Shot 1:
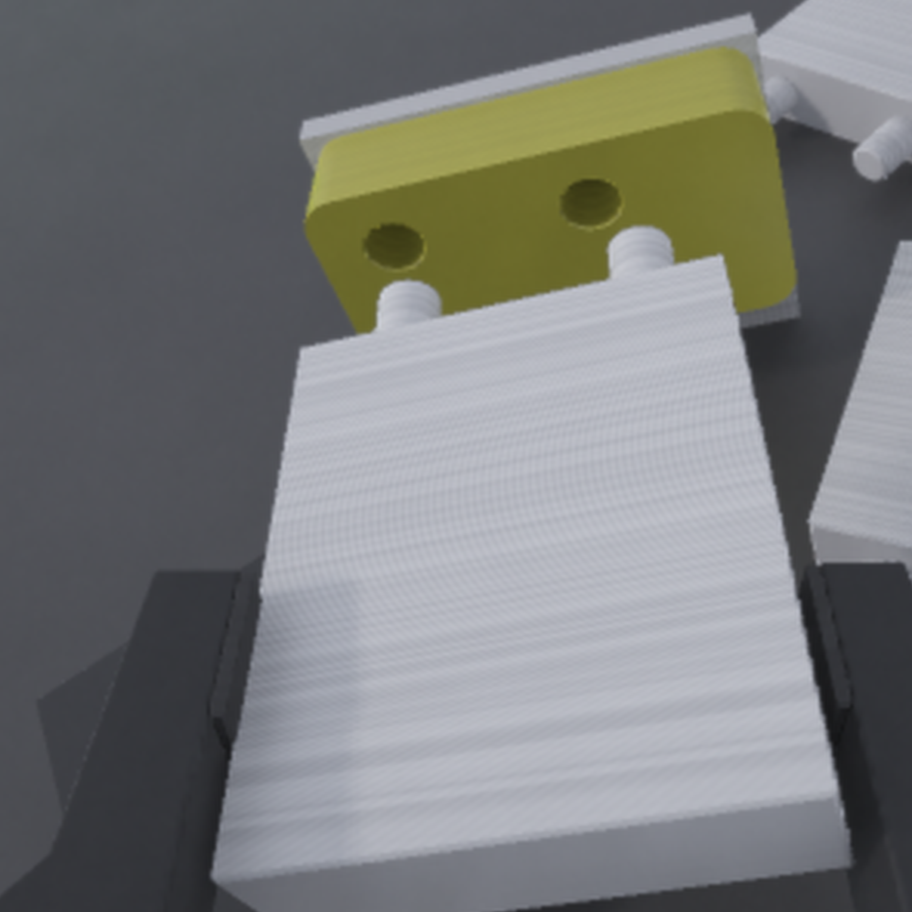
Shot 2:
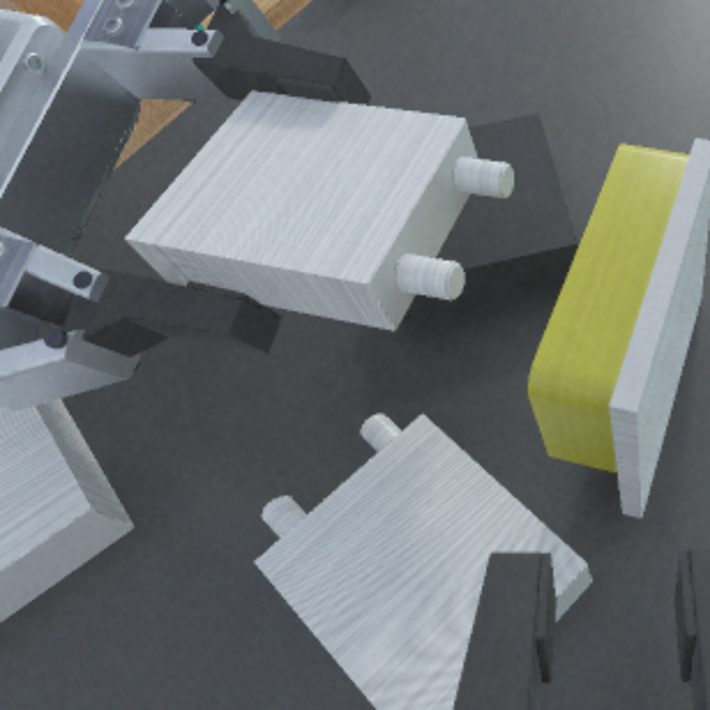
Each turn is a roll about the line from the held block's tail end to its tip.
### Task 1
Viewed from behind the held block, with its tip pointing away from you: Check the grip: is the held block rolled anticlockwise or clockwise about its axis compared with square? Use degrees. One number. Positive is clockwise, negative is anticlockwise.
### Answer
-16

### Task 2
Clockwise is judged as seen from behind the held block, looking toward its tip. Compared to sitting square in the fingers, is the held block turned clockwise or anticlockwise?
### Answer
anticlockwise

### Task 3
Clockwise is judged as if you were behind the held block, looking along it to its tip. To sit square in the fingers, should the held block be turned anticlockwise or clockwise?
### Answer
clockwise
